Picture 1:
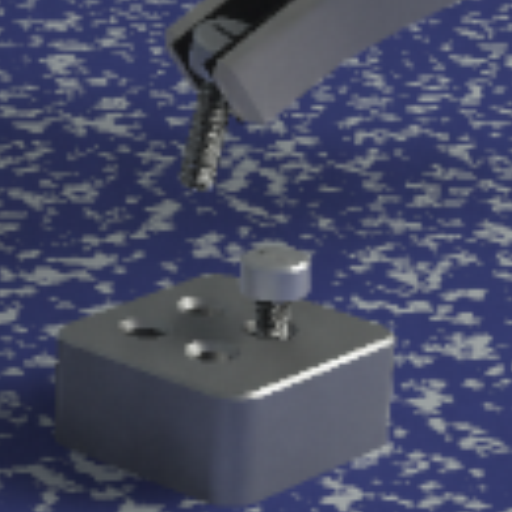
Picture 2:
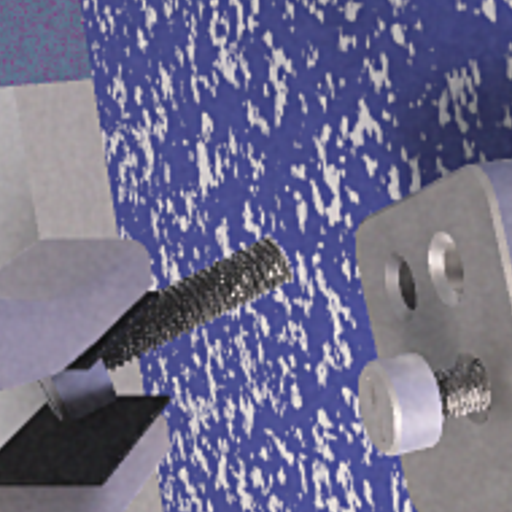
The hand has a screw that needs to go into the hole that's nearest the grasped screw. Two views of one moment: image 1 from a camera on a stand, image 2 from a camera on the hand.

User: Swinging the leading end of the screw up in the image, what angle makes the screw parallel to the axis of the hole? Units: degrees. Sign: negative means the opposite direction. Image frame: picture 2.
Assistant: -17
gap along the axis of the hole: 2.06 cm
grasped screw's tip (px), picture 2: [280, 258]
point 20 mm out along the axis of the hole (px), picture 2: [289, 297]
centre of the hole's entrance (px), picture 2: [446, 269]
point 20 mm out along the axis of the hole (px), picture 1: [209, 193]
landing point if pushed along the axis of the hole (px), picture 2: [443, 231]
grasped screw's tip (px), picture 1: [196, 181]
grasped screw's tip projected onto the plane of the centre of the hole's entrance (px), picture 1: [190, 296]
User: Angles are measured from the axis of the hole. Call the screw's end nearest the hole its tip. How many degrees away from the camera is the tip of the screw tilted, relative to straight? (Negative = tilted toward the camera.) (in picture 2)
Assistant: -4°
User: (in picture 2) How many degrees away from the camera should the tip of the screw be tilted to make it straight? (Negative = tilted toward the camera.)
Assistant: 4°
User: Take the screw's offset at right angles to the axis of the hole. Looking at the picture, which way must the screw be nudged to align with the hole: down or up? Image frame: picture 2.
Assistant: Down
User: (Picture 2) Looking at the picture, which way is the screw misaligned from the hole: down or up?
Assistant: Up
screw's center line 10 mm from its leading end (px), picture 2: [200, 298]
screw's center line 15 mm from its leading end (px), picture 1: [213, 106]
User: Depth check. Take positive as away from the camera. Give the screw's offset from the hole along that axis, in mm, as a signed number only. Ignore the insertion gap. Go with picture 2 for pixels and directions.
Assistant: -1.3
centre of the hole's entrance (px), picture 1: [203, 306]
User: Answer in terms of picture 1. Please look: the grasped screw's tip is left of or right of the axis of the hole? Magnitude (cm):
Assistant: left, 0.23 cm
